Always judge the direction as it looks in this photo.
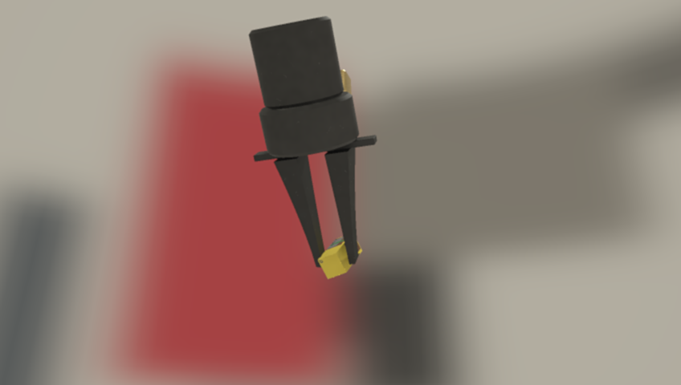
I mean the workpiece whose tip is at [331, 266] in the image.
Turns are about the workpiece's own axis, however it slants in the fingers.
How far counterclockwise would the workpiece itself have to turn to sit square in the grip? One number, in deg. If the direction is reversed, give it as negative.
-17.6
